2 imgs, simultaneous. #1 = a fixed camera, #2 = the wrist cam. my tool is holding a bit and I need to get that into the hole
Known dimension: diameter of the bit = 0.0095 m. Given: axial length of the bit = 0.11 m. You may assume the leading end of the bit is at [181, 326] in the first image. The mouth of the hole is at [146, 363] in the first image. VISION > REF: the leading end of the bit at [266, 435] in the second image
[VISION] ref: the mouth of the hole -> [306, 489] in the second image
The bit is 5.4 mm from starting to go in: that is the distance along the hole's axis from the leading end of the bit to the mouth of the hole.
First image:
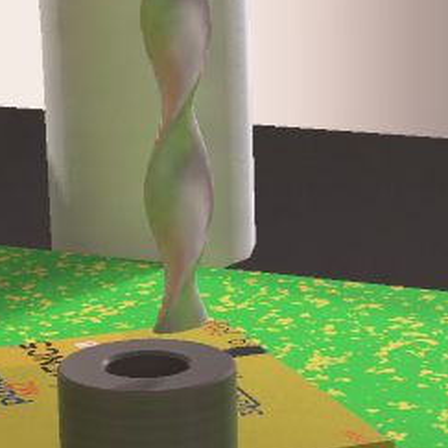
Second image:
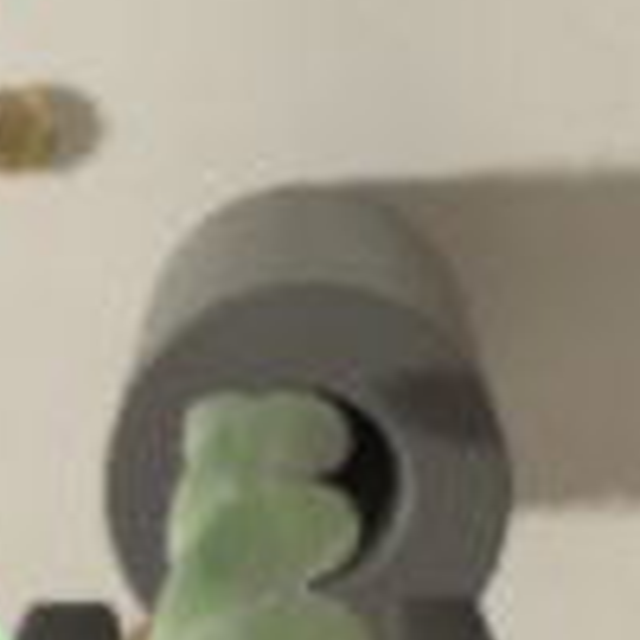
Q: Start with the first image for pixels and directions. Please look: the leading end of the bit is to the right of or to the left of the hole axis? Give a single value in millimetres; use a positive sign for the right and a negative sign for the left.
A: +5
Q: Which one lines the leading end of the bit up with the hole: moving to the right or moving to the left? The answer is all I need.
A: Left
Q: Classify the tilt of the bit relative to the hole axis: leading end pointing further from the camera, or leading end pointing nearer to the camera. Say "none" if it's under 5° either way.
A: none
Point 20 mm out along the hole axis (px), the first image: [142, 221]
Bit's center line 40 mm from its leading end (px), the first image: [176, 34]
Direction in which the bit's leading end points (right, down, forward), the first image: [0.02, 0.97, 0.24]
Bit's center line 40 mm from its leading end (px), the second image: [262, 599]
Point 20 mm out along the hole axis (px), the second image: [306, 571]
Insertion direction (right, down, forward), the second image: [0.02, 0.05, 1.00]
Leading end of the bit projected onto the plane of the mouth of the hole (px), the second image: [267, 417]
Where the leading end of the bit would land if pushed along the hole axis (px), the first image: [181, 364]
